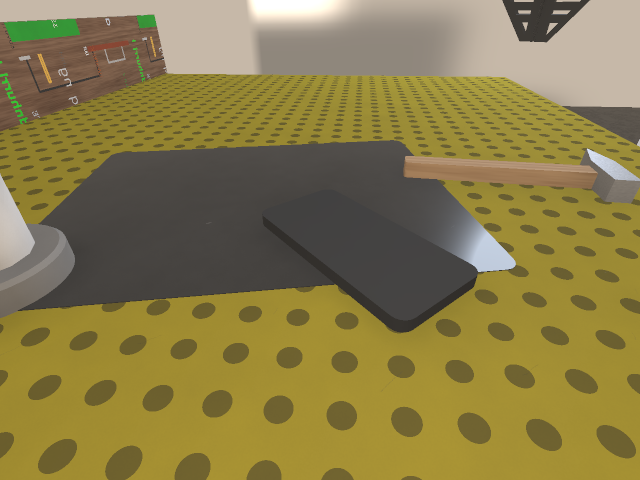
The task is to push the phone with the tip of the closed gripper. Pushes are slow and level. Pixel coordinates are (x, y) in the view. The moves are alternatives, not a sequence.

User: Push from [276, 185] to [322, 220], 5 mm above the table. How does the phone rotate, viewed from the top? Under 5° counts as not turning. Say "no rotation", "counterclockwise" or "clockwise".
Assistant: no rotation

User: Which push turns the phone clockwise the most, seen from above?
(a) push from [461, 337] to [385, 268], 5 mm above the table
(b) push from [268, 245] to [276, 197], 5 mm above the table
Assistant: (b)

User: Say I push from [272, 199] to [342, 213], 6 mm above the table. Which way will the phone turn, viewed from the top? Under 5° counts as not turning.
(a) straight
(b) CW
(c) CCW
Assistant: b

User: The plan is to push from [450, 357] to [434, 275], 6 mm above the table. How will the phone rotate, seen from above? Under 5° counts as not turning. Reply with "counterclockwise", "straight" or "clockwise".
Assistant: counterclockwise

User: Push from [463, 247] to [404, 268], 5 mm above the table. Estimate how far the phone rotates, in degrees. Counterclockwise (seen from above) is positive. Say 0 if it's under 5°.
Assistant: -21

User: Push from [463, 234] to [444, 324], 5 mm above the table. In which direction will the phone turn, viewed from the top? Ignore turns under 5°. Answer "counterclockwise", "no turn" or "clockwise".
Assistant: clockwise
